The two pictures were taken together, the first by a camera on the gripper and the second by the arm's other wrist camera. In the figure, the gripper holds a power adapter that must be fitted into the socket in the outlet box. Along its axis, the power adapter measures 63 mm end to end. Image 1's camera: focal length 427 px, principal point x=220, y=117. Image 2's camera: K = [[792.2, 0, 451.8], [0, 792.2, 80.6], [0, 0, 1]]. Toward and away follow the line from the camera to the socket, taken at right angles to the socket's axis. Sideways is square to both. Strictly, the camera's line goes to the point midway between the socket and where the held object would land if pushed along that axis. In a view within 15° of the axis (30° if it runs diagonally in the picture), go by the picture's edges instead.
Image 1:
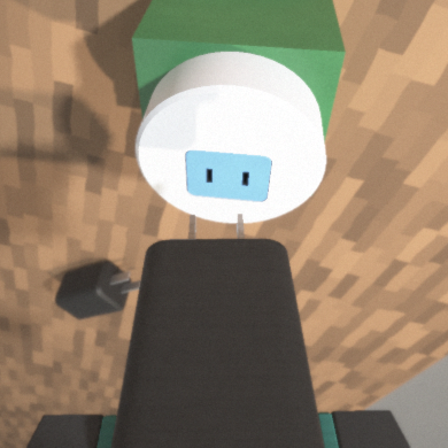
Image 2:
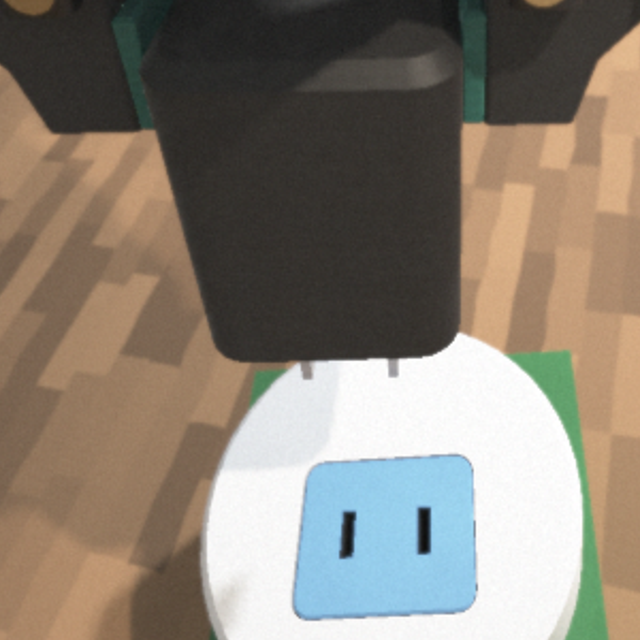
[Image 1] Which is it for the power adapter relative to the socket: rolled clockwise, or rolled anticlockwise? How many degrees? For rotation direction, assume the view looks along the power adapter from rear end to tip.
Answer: 1.3° anticlockwise

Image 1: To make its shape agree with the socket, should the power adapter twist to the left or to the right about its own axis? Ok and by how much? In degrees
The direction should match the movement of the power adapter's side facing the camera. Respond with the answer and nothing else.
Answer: 1.3° right
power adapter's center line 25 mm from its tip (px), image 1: x=216, y=302

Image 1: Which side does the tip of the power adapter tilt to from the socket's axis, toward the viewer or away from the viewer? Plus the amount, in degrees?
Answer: 9.0° away

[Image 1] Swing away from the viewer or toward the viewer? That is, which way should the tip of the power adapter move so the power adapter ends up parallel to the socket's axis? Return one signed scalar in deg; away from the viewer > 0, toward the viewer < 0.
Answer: -9.0

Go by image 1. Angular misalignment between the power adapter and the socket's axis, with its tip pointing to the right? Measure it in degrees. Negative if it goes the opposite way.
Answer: -5.7

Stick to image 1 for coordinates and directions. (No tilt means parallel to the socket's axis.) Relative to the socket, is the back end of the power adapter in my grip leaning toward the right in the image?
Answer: Yes
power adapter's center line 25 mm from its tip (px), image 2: x=338, y=246
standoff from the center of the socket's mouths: 30.1 mm
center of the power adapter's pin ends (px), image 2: x=352, y=361
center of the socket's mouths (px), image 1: x=227, y=177
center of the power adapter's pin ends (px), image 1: x=216, y=221
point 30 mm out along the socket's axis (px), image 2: x=349, y=460
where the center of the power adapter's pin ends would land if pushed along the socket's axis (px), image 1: x=226, y=146
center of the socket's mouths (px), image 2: x=385, y=532
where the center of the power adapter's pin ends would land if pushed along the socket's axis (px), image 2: x=385, y=442

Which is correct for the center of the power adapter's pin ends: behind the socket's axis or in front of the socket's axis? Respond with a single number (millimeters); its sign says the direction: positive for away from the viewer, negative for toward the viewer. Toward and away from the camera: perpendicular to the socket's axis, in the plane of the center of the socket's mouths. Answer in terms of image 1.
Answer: -14.5

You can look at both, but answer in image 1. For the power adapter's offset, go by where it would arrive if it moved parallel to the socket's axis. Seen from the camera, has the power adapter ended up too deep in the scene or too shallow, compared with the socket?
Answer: Too shallow
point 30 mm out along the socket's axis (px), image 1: x=218, y=252

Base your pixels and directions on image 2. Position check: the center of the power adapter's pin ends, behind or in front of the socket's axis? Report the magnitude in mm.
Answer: 13.3 mm behind

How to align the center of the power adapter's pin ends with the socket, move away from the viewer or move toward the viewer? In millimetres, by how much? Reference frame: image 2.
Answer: 13.3 mm toward

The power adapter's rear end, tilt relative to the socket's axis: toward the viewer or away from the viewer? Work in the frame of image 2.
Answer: away
